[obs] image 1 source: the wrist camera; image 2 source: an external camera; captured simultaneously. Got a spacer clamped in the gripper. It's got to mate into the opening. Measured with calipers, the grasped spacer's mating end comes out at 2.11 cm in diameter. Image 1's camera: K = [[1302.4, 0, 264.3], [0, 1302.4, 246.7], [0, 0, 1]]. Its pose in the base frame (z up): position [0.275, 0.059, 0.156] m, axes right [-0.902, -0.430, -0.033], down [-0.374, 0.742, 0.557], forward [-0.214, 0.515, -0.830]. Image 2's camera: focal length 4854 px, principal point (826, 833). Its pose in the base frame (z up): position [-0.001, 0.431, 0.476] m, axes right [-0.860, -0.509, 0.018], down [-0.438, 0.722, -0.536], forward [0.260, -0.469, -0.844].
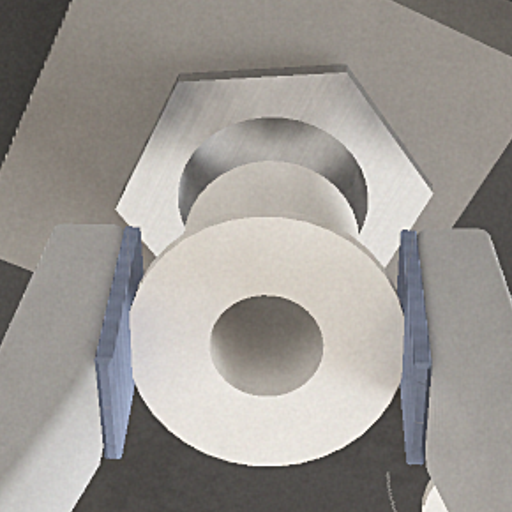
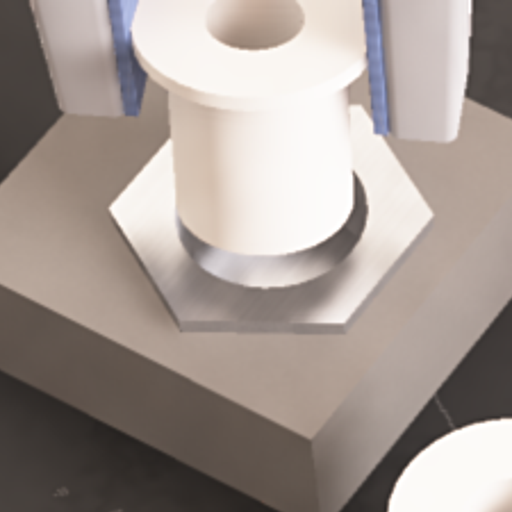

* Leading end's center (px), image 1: (271, 243)
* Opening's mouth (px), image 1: (272, 201)
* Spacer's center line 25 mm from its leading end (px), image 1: (266, 339)
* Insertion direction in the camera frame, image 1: [0.03, -0.56, 0.83]
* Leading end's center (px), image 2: (264, 197)
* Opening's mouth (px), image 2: (271, 211)
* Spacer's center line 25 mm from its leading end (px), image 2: (255, 30)
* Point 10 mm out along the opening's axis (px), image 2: (264, 157)
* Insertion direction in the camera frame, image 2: [-0.02, 0.54, 0.84]
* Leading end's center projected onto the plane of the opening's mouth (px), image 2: (268, 227)
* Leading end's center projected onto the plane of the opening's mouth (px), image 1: (272, 218)

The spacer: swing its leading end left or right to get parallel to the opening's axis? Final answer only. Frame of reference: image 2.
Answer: Right

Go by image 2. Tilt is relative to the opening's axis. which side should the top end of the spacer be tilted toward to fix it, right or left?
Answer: left

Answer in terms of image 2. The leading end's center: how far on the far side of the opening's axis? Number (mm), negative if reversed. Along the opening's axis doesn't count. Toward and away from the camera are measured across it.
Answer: -2.4

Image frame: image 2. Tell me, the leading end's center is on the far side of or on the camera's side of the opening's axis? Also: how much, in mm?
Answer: Camera's side, 2.4 mm

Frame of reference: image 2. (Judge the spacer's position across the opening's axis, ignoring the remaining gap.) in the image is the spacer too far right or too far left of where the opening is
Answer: too far left

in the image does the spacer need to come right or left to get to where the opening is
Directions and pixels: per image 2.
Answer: right

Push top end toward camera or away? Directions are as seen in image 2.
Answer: toward

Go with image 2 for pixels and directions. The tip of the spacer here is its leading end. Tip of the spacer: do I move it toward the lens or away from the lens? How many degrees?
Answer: Away from the lens, 10.1°
